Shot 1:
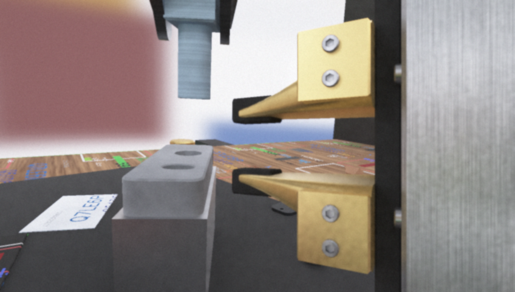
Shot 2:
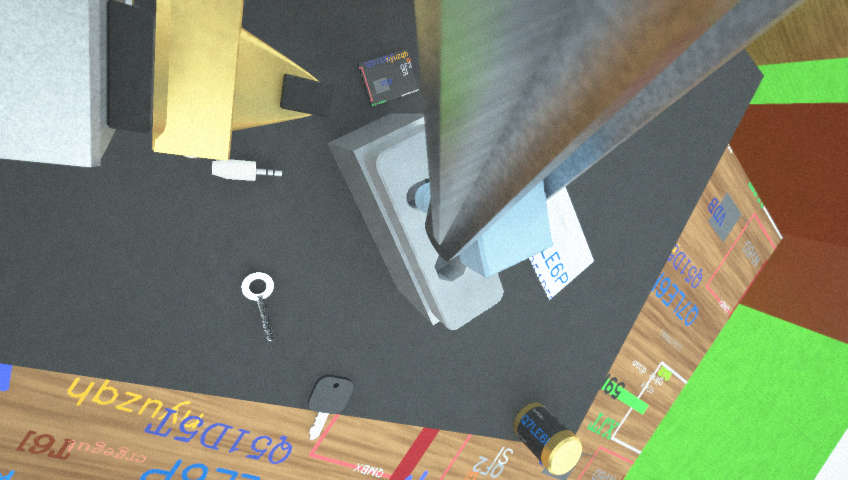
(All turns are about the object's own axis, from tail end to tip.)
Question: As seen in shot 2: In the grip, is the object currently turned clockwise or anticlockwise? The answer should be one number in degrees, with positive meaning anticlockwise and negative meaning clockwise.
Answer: -7
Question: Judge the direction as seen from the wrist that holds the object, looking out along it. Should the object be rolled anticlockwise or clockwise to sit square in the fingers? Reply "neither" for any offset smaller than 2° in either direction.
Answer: anticlockwise
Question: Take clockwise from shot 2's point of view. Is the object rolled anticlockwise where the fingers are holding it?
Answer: no
